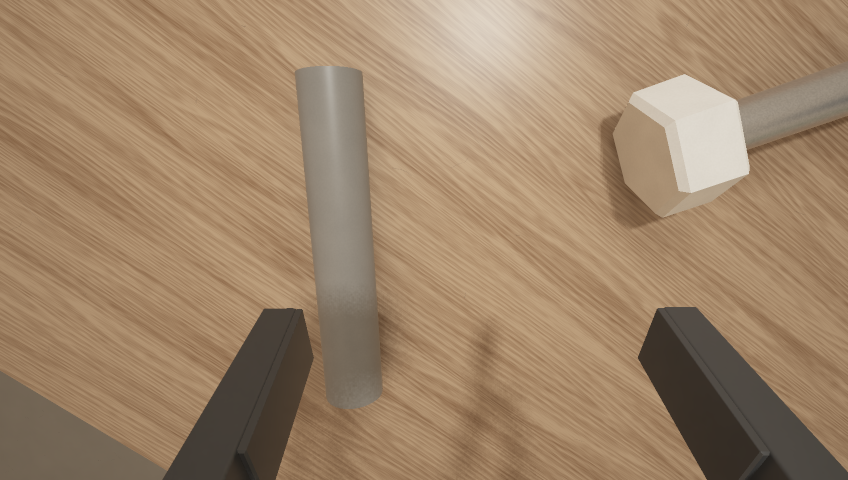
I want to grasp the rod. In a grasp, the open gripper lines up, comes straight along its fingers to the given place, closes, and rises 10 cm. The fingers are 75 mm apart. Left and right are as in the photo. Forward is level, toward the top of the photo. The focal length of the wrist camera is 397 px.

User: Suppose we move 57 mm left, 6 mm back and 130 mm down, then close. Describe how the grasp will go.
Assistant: It's held firmly, and lifts cleanly.

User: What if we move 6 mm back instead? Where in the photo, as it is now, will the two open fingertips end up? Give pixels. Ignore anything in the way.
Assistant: (310, 357) and (643, 357)

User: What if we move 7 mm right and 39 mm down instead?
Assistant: (366, 280) and (602, 279)

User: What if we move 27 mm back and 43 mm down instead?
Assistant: (350, 353) and (570, 353)

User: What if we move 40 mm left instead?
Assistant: (131, 332) and (464, 332)

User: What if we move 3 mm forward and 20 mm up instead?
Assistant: (273, 368) and (709, 368)

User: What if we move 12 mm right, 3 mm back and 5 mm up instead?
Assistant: (356, 358) and (713, 358)

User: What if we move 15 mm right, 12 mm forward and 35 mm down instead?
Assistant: (391, 246) and (640, 244)
